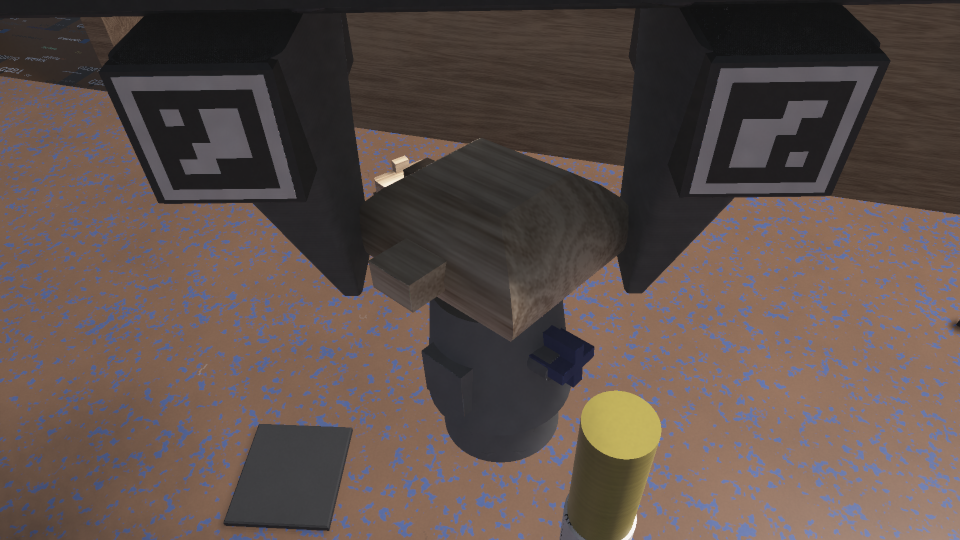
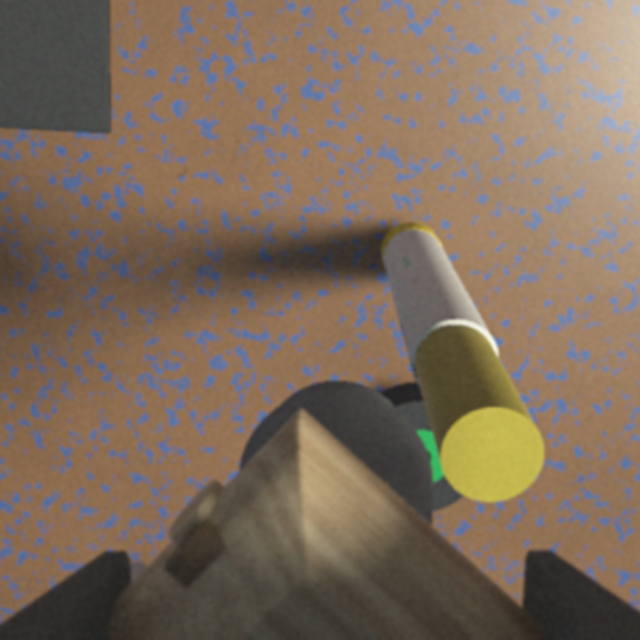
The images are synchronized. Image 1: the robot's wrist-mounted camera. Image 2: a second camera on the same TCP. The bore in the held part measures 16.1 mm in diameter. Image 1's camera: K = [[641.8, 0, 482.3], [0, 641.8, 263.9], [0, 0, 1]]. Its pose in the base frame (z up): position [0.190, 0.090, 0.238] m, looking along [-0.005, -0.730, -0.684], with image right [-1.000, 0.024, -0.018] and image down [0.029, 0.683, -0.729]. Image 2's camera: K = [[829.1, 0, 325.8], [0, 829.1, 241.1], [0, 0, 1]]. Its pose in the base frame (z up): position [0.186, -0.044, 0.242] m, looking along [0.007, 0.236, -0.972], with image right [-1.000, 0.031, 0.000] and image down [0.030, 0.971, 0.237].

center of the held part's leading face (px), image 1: (501, 415)
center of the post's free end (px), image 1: (620, 423)
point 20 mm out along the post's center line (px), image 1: (635, 360)
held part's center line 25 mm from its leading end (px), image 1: (496, 322)
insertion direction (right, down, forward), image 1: [0.02, 0.73, 0.68]
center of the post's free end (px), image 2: (492, 455)
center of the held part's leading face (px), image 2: (337, 452)
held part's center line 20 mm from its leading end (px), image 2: (333, 513)
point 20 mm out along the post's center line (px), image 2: (522, 530)
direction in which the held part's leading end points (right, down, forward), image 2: [0.03, -0.14, 0.99]
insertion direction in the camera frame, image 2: [0.00, -0.24, 0.97]
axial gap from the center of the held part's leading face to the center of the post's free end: 1 mm
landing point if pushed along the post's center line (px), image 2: (336, 448)
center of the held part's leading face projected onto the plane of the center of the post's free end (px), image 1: (501, 418)
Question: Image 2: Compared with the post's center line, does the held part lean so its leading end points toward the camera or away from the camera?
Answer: away
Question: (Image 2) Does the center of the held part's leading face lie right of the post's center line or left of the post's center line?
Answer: left
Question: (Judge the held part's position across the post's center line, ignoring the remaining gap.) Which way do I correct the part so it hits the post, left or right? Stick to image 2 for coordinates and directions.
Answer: right
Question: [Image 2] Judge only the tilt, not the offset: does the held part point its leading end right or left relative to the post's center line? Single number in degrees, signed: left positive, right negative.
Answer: -1
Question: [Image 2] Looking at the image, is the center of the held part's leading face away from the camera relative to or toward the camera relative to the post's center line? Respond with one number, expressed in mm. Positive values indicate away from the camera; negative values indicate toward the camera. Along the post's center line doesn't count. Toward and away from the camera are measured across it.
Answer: -6
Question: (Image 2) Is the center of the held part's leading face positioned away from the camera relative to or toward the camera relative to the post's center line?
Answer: toward
